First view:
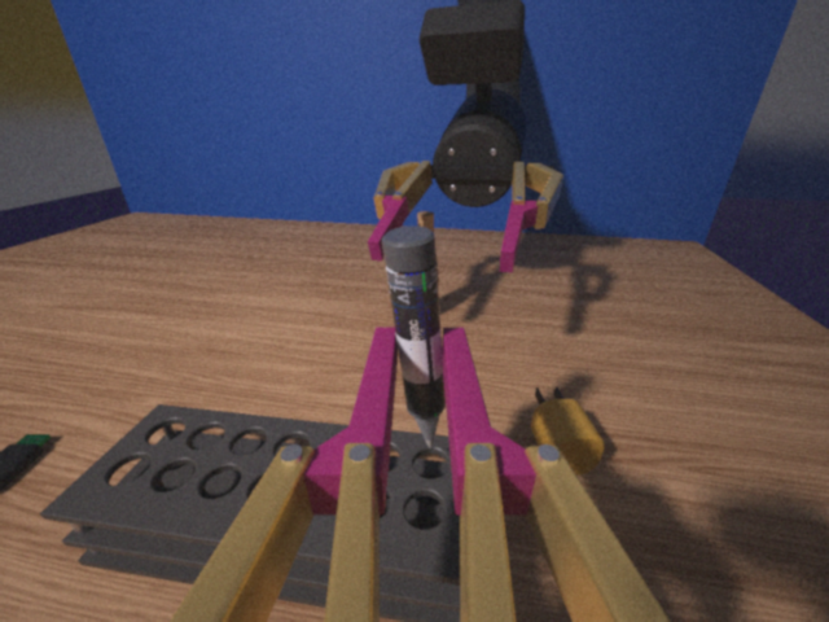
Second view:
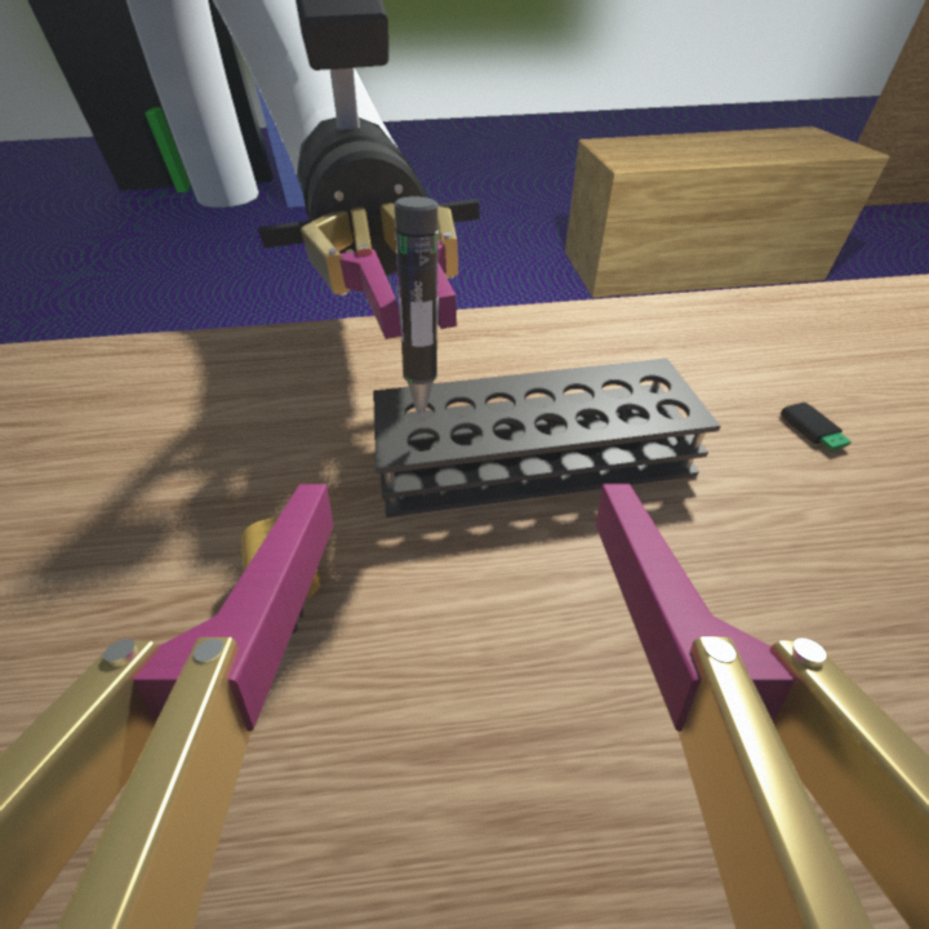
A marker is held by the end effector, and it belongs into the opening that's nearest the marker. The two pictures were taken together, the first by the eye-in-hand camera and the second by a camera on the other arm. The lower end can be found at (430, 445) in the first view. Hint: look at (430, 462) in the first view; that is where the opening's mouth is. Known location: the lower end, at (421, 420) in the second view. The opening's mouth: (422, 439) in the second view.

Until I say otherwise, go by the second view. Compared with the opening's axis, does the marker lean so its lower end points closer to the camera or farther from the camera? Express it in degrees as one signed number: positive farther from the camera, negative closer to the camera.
-4

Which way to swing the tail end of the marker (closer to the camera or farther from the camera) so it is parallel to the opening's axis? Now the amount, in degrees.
Closer, 4 degrees
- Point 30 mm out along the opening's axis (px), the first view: (431, 414)
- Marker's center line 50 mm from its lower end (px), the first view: (421, 358)
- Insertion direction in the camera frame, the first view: [0.00, 0.88, 0.48]
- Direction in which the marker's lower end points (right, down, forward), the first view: [0.08, 0.84, 0.53]
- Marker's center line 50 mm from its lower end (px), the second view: (419, 327)
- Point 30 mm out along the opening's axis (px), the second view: (417, 392)
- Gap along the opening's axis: 12 mm
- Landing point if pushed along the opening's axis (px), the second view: (423, 437)
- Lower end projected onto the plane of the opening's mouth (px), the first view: (430, 463)

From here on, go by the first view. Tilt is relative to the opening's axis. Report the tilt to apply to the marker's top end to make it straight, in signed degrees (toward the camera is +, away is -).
-4°
